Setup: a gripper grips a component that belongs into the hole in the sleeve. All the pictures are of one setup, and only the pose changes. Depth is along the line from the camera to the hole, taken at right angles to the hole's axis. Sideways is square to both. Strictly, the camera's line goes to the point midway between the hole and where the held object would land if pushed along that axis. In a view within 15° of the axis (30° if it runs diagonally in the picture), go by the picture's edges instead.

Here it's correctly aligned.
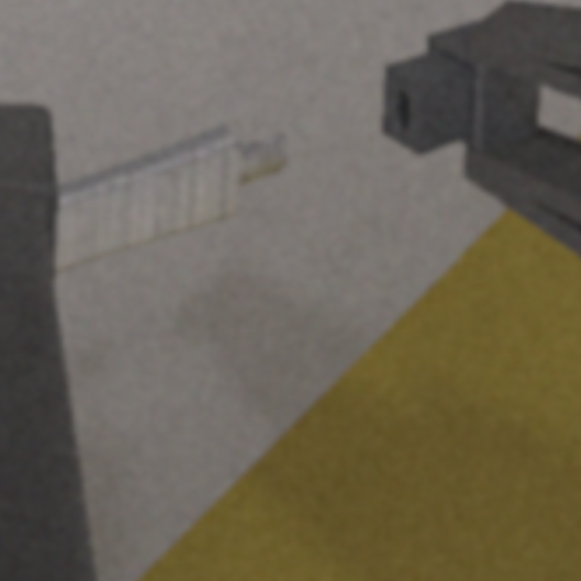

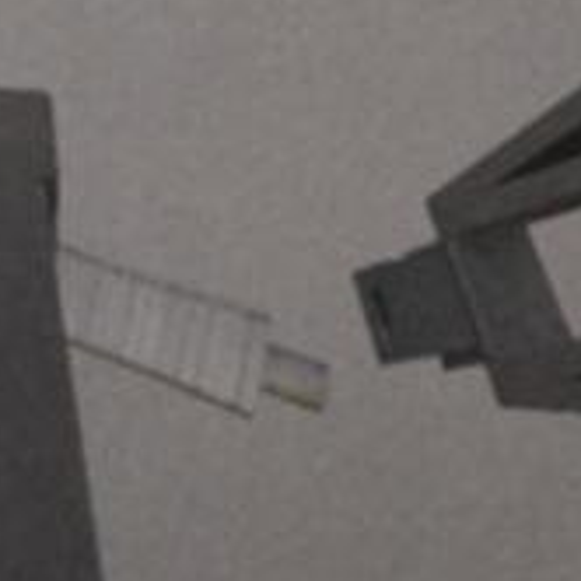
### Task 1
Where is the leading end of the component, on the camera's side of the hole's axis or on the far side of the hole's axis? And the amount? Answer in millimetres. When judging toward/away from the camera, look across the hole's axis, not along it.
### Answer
0.8 mm to the camera's side
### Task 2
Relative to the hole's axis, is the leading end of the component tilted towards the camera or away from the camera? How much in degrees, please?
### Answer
1 degree towards
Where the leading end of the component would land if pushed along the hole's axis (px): (402, 373)

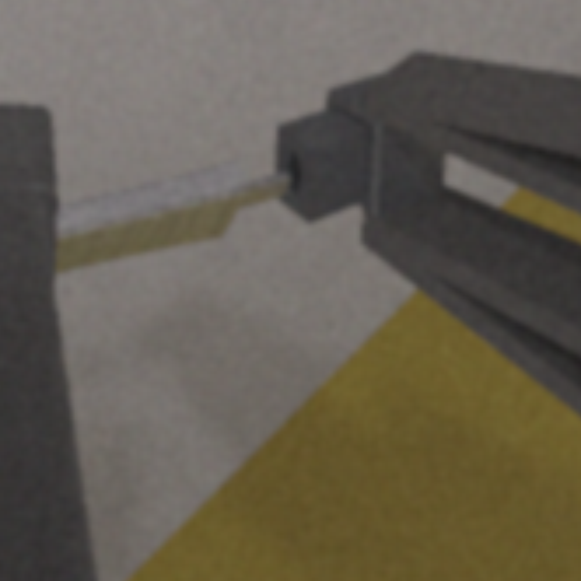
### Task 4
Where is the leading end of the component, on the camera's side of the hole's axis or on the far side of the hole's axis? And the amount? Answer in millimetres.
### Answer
0.9 mm to the camera's side
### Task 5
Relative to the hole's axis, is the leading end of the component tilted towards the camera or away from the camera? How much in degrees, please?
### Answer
3 degrees away
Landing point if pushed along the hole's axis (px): (299, 179)

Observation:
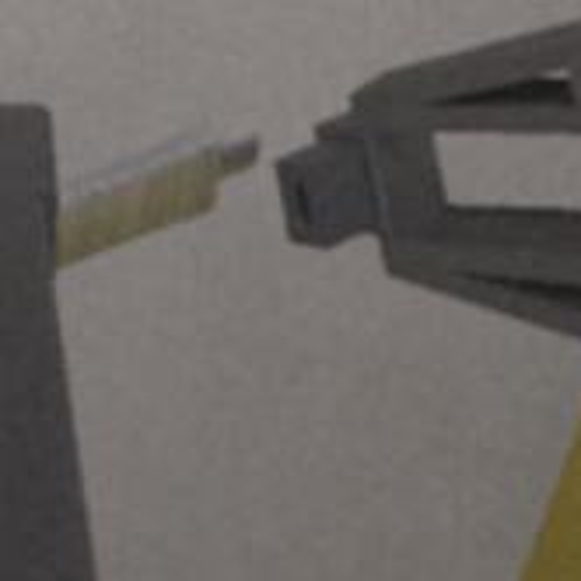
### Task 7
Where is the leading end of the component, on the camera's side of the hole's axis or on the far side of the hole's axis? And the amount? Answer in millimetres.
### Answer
1.3 mm to the far side
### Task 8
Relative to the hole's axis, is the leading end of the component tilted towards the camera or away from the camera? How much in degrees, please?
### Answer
0 degrees
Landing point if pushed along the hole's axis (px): (266, 143)

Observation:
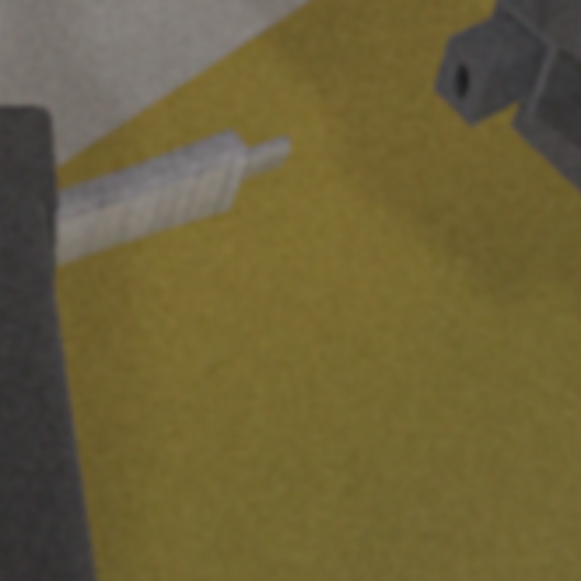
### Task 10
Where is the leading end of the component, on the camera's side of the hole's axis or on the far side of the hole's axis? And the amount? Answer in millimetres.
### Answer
7.3 mm to the far side
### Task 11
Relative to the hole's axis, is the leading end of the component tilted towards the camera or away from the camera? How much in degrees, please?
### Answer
9 degrees away
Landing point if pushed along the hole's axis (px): (420, 84)

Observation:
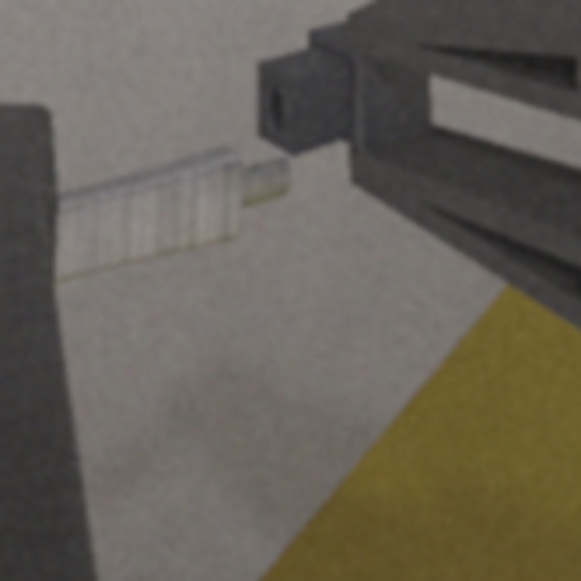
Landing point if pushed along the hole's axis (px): (288, 175)

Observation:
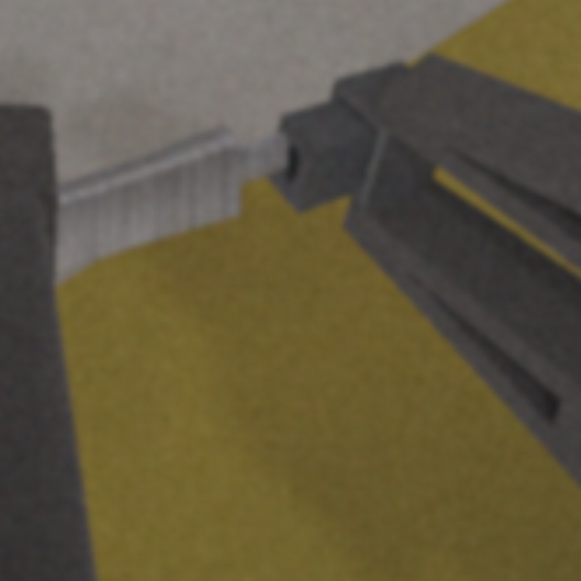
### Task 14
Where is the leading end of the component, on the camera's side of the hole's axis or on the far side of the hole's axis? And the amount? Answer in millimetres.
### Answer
2.1 mm to the camera's side
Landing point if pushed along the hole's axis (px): (295, 147)

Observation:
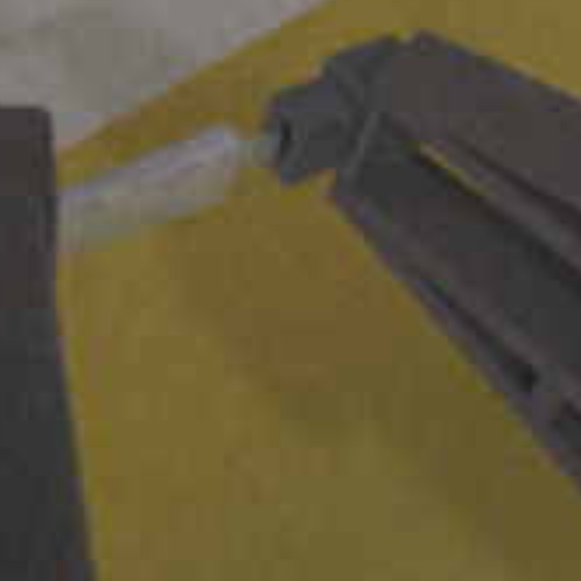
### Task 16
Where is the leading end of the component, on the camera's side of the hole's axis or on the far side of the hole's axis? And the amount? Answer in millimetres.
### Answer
0.2 mm to the far side
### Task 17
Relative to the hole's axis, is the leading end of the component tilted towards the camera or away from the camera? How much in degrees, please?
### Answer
0 degrees
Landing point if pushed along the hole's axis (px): (279, 141)
